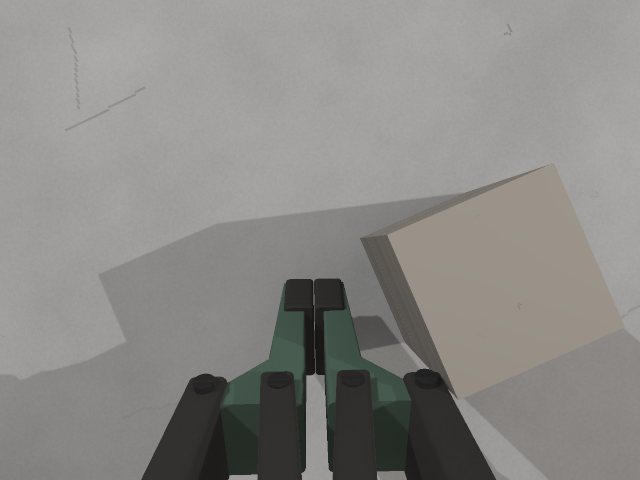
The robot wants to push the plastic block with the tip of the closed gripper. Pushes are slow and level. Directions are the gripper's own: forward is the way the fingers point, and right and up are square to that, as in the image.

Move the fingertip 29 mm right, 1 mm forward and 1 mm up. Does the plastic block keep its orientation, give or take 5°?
No.
